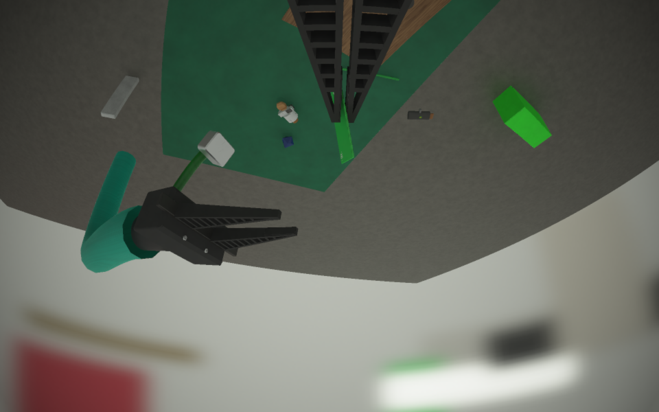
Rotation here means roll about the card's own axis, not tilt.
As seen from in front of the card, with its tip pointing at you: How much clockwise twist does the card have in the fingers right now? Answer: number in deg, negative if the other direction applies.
+10

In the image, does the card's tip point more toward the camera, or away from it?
away

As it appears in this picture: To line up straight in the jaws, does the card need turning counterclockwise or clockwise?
clockwise

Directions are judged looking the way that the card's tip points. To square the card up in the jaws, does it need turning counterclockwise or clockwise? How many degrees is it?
clockwise, 10°
